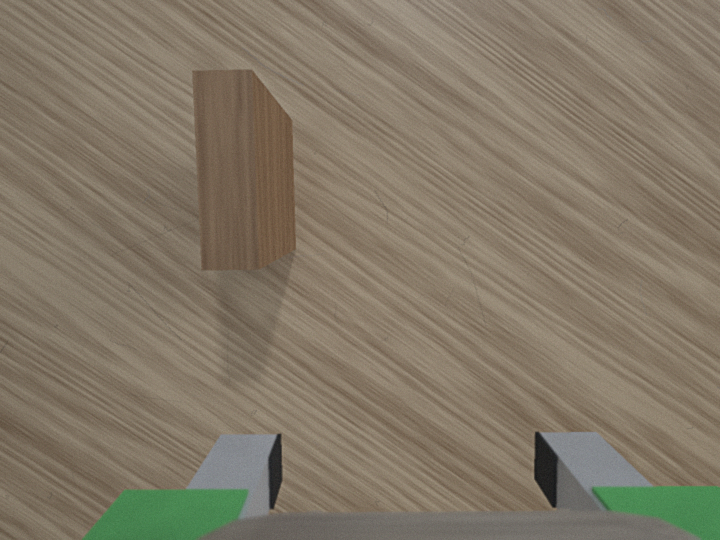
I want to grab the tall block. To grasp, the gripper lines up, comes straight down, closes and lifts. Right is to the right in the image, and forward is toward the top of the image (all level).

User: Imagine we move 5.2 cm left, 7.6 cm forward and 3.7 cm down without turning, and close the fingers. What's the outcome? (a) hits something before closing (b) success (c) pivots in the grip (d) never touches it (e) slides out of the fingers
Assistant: b

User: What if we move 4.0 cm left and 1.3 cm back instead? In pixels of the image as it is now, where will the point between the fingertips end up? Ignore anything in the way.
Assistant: (243, 507)

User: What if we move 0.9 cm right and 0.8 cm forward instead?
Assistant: (443, 423)

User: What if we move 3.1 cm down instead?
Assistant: (400, 412)

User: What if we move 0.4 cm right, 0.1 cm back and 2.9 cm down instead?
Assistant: (414, 416)

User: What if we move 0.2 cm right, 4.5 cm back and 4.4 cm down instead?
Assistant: (401, 533)

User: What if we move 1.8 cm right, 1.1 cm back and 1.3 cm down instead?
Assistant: (472, 474)

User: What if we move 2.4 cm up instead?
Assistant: (416, 504)
